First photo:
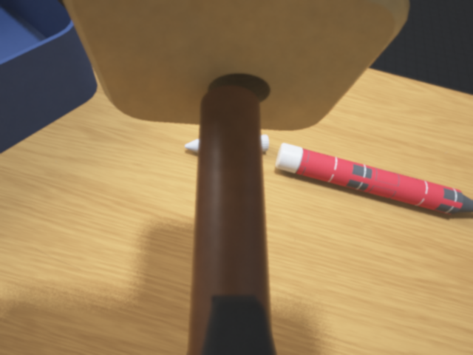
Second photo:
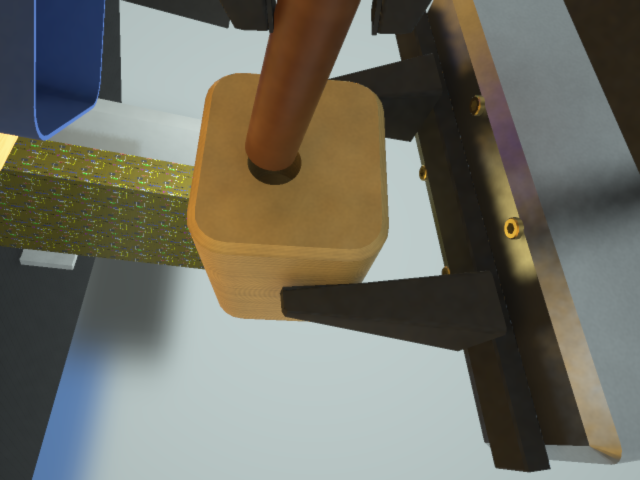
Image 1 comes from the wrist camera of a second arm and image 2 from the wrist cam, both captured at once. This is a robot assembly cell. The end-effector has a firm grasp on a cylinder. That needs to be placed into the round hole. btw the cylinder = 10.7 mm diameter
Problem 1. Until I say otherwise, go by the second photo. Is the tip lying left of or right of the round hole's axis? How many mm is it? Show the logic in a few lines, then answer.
Tip at (269, 152), round hole at (274, 161)
Gap along the axis ≈ 1.2 mm
Pushed straight in, it lands at (269, 155)
Its miss has a component of 5.0 px left
Scale that way ≈ 4.78 px/mm
Offset = 5.0 / 4.78 = 1.0 mm
Answer: 1.0 mm left
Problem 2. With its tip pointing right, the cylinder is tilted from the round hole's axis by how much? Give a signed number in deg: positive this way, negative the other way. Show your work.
Tip at (269, 152)
30 mm back along its center line: (305, 40)
If it were straight, that would be at (268, 34)
The difference has a component of 37.4 px right
At about 6.76 px/mm, that's 37.4 / 6.76 = 5.5 mm
Its tail end leans asin(5.5 / 30) = 11° that way, so its tip points left
Answer: -11
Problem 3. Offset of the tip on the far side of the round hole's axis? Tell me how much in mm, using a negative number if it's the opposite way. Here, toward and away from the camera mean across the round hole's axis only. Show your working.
The second photo: tip at (269, 152), round hole at (274, 161)
The first photo: tip at (230, 99), round hole at (238, 91)
Let g be the gap along the axis, d the offset away from the second photo's camera, and s the offset to the right in the second photo
s ≈ -1.0 mm
In the second photo it looks 1.9 mm out along the axis: 0.55 g + 0.83 d + 0.01 s = 1.9
In the first photo it looks 1.5 mm out along the axis: 0.85 g - 0.04 d - 0.52 s = 1.5
Solving: g = 1.2 mm, d = 1.5 mm
Answer: 1.5
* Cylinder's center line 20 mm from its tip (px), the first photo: (230, 201)
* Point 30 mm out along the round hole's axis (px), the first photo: (237, 263)
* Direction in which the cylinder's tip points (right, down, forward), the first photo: [-0.01, -0.89, 0.46]
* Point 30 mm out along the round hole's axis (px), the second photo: (275, 48)
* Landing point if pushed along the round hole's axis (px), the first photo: (230, 94)
